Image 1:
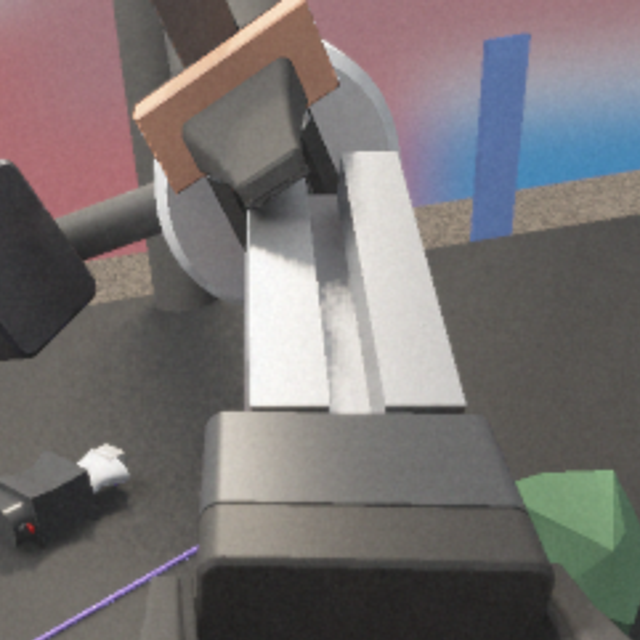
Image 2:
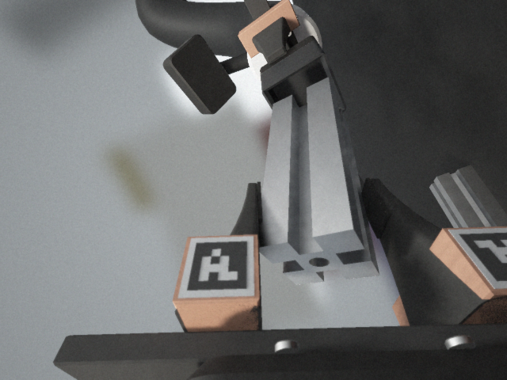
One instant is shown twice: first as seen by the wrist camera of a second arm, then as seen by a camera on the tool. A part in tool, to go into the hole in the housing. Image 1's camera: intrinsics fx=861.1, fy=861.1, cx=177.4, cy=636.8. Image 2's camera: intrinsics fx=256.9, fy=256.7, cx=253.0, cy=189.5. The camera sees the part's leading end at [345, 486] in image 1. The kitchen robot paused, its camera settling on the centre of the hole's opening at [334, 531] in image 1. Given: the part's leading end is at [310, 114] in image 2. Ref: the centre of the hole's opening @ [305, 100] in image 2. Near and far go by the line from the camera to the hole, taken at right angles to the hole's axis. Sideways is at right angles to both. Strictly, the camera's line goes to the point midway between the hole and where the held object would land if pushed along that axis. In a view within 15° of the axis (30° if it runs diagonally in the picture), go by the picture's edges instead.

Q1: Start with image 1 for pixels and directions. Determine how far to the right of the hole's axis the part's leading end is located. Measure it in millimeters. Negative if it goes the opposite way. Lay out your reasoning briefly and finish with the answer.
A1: Tip at [345, 486], hole at [334, 531]
Gap along the axis ≈ 12.1 mm
Pushed straight in, it lands at [352, 532]
Its miss has a component of 17.7 px right
Scale that way ≈ 7.09 px/mm
Offset = 17.7 / 7.09 = 2.5 mm
Answer: 2.5

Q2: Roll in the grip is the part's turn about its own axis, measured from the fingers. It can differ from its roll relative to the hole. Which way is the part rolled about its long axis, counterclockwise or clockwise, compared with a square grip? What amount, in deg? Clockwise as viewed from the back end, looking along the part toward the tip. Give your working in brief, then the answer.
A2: Across its tip, its midline runs from [247, 486] to [443, 487]
Square in the fingers, that would run from [258, 521] to [440, 448]
So it's rolled about 30° counterclockwise
Answer: 30 degrees counterclockwise

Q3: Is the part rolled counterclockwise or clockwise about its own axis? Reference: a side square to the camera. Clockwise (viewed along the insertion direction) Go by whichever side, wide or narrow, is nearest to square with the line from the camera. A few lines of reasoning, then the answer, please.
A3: Across its tip, its midline runs from [247, 486] to [443, 487]
Square to the camera, that would run from [249, 501] to [445, 472]
So it's rolled about 12° counterclockwise
Answer: counterclockwise

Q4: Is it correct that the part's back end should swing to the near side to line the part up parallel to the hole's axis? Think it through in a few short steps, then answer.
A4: Tip at [345, 486]
50 mm back along its center line: [325, 313]
If it were straight, that would be at [323, 349]
The difference has a component of 36.2 px to the near side
At about 4.97 px/mm, that's 36.2 / 4.97 = 7.3 mm
Its back end leans asin(7.3 / 50) = 8° that way, so its tip points to the far side
Answer: no

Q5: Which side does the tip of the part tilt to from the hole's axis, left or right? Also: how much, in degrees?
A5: 1 degree left

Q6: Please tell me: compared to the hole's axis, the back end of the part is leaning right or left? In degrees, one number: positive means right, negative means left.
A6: 1

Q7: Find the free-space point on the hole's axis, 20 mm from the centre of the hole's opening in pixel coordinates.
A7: [324, 459]

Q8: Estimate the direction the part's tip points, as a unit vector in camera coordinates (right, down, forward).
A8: [-0.05, 0.77, -0.63]

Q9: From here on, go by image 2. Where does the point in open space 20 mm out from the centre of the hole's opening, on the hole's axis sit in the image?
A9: [311, 118]

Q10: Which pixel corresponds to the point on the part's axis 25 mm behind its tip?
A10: [312, 143]

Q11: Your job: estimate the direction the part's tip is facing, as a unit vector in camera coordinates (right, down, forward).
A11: [0.11, -0.75, 0.65]

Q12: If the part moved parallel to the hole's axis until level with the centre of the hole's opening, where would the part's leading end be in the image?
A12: [307, 103]

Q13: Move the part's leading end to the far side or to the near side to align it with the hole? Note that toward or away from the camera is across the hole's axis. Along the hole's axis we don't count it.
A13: near side

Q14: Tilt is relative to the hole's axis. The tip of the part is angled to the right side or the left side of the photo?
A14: It is angled to the right side.

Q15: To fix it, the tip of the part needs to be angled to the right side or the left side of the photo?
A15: It needs to be angled to the left side.
